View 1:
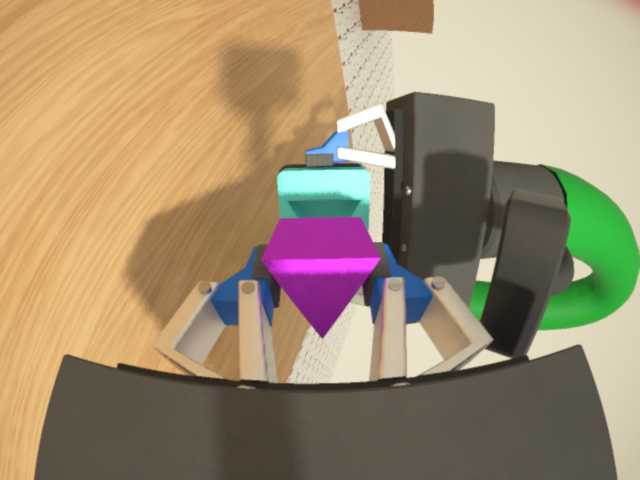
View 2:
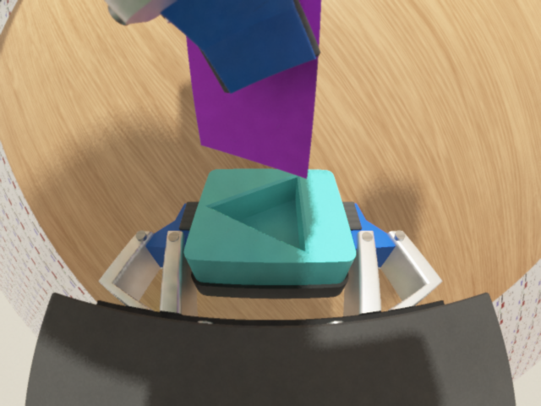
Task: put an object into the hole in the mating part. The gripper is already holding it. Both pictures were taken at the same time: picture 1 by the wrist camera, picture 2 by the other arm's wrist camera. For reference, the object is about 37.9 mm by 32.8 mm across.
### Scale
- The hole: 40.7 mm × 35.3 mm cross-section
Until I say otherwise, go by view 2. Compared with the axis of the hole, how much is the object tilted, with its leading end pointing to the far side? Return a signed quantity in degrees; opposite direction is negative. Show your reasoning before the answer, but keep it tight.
If it were straight, the object would be seen about 62° from end-on
It's seen about 62° from end-on
Its rear end leans 62 - 62 = 0°
Final answer: 0

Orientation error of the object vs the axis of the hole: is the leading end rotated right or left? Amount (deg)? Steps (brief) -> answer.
Leading end at [266, 143]
20 mm back along its center line: [266, 83]
If it were straight, that would be at [266, 83]
The difference has a component of 0.1 px left
At about 3.54 px/mm, that's 0.1 / 3.54 = 0.0 mm
Its rear end leans asin(0.0 / 20) = 0° that way
Final answer: 0°

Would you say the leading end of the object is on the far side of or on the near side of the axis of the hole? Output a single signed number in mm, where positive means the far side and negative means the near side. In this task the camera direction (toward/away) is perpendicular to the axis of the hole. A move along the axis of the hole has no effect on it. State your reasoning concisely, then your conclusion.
View 2: leading end at [266, 143], hole at [270, 206]
View 1: leading end at [320, 239], hole at [324, 221]
Let g be the gap along the axis, d the offset away from view 2's camera, and s the offset to the right in view 2
s ≈ -1.2 mm
In view 2 it looks 20.1 mm out along the axis: 0.73 g + 0.69 d + 0.01 s = 20.1
In view 1 it looks -2.4 mm across the axis (right is positive): -1.0 d + 0.03 s = -2.4
Solving: g = 25.3 mm, d = 2.4 mm
Final answer: +2.4
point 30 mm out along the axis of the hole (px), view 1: [325, 240]
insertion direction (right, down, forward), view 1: [0.00, -0.36, 0.93]
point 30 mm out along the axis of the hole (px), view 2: [270, 134]
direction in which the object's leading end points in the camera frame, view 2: [0.00, 0.74, 0.67]
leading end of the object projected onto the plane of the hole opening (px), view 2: [267, 202]
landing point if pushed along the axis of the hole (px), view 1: [320, 223]

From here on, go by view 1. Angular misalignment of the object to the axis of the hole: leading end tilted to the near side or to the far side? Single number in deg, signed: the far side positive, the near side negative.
0

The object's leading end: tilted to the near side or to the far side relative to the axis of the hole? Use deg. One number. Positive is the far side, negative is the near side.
0
